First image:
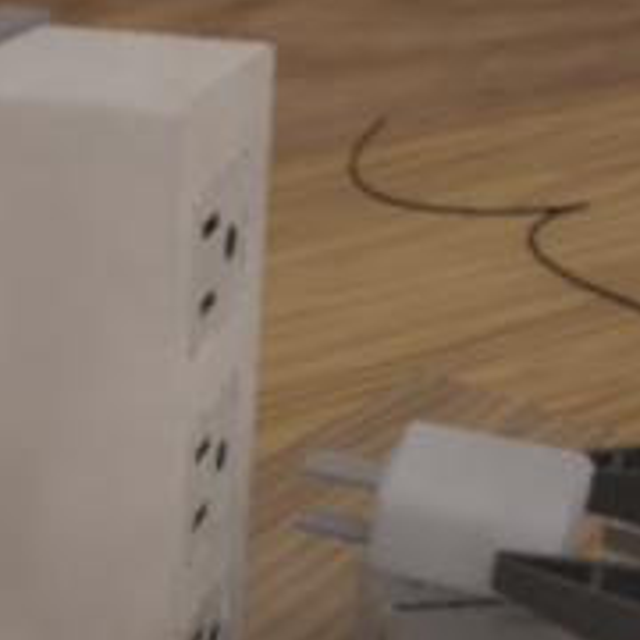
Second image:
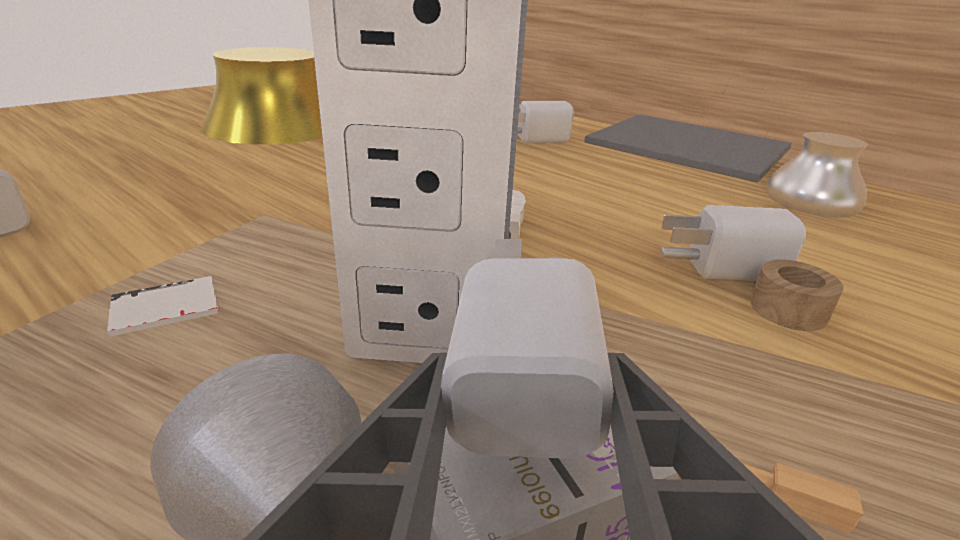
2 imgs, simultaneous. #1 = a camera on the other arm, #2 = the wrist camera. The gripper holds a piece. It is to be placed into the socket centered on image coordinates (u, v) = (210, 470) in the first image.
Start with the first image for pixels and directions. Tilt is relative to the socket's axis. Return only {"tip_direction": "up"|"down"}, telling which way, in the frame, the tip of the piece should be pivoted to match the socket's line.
{"tip_direction": "down"}
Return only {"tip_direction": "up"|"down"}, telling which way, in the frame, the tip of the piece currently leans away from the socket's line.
{"tip_direction": "up"}
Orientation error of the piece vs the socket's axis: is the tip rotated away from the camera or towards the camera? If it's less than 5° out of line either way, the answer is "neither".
neither
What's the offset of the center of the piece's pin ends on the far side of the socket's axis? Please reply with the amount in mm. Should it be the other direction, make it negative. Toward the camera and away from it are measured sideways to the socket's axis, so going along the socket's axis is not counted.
36.5
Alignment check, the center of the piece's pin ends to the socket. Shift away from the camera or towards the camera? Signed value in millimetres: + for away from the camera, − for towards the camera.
-36.5
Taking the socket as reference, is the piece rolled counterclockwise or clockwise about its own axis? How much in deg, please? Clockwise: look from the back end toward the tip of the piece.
6° counterclockwise
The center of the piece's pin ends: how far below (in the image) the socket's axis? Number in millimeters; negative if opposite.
-2.2
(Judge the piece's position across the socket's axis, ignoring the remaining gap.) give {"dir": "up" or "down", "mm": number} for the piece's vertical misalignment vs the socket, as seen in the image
{"dir": "up", "mm": 2.2}
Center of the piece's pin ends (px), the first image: [309, 475]
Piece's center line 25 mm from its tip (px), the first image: [437, 503]
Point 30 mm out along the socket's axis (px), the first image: [383, 502]
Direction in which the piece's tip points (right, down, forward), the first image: [-0.92, -0.21, 0.34]
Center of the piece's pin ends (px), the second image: [530, 264]
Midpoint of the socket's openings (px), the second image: [404, 180]
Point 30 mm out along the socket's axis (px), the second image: [375, 231]
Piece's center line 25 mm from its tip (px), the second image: [528, 324]
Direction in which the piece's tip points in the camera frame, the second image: [0.10, -0.51, 0.86]
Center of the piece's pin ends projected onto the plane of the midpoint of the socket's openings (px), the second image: [529, 246]
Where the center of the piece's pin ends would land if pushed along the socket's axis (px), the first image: [260, 467]
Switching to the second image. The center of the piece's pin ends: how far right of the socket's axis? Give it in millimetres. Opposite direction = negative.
35.1
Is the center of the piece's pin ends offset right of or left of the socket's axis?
Right
